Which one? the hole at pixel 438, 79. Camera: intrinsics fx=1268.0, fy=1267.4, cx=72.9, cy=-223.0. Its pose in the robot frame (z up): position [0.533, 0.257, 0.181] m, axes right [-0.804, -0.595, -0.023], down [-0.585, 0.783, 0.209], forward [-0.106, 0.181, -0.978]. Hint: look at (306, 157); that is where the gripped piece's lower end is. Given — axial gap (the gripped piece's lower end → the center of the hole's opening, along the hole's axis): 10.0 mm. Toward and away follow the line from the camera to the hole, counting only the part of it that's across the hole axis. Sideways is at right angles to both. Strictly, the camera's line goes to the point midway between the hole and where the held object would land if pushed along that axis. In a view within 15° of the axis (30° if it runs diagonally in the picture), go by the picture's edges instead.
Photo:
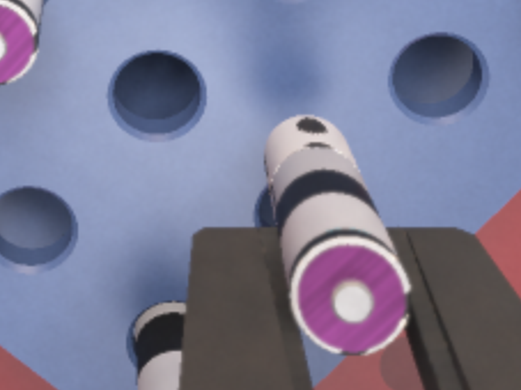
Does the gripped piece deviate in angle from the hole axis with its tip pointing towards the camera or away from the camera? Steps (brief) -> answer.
If it were straight, the gripped piece would be seen about 30° from end-on
It's seen about 16° from end-on
Its tail end leans 30 - 16 = 14° towards the camera, so its tip points away from the camera
Final answer: Away

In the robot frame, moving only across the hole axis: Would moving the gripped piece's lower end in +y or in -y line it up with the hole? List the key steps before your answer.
Move right ≈ 19.1 mm, along [-0.48, -0.88, 0.00]
Move away from the camera ≈ 2.4 mm, along [-0.88, 0.48, 0.00]
y: 19.1 × -0.88 + 2.4 × 0.48 = -15.7 mm
Final answer: -y

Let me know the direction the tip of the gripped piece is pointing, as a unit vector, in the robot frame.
[-0.19, 0.14, -0.97]

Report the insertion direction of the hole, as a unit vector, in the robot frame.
[0.00, 0.00, -1.00]

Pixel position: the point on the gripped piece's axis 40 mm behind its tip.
(345, 280)

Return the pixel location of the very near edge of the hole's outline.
(422, 41)

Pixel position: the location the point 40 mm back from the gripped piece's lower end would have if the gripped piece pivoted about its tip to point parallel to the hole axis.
(374, 375)

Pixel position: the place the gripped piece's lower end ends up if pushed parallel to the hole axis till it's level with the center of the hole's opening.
(294, 118)

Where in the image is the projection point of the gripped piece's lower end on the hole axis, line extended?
(460, 115)
